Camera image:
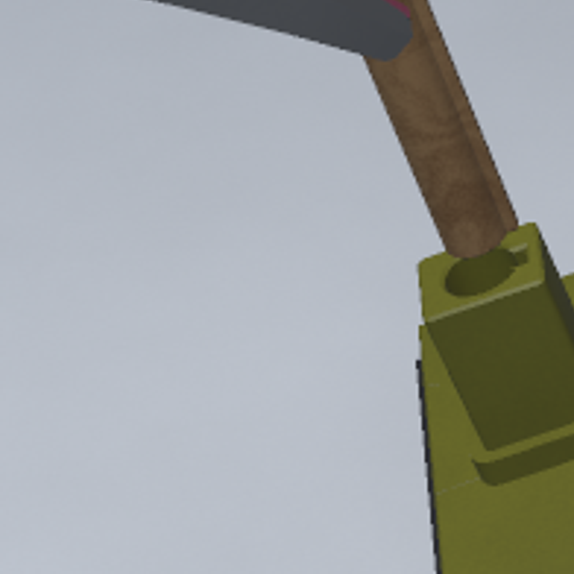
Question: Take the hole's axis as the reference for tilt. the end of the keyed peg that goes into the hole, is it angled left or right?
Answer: left

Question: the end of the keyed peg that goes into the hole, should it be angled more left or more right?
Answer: right

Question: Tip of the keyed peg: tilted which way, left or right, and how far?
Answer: 1.6° to the left

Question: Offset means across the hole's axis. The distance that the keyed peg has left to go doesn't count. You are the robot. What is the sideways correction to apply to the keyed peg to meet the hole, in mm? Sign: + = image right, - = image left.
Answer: -1 mm

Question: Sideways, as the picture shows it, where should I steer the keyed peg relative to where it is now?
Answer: Further left

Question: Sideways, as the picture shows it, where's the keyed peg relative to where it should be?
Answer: Too far right

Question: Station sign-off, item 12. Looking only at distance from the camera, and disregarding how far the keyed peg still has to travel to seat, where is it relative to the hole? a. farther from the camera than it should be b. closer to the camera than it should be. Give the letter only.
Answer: a

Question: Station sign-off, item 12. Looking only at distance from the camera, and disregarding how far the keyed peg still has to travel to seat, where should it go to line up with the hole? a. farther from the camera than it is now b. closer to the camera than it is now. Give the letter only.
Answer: b
